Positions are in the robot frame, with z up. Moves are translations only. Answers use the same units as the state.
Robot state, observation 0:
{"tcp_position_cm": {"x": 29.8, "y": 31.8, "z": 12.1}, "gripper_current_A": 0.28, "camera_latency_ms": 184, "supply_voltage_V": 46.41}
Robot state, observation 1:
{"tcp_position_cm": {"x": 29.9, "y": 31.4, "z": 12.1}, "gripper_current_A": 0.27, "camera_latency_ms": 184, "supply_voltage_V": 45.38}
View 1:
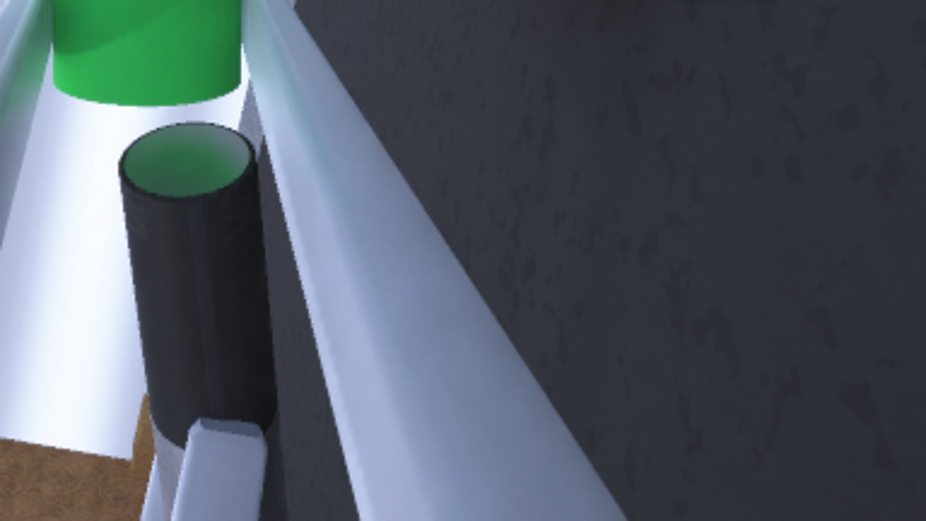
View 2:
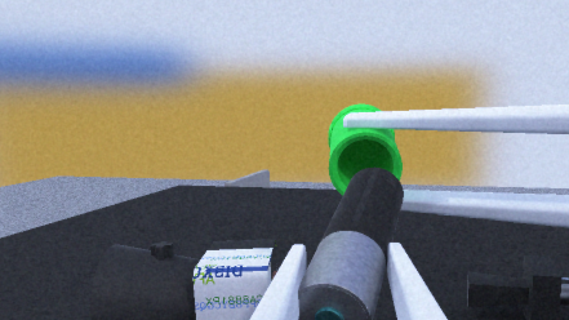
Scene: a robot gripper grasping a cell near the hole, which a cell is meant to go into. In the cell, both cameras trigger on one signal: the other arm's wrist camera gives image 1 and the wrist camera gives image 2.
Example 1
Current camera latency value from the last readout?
184 ms
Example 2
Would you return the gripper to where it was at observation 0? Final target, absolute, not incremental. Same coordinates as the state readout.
{"x": 29.8, "y": 31.8, "z": 12.1}
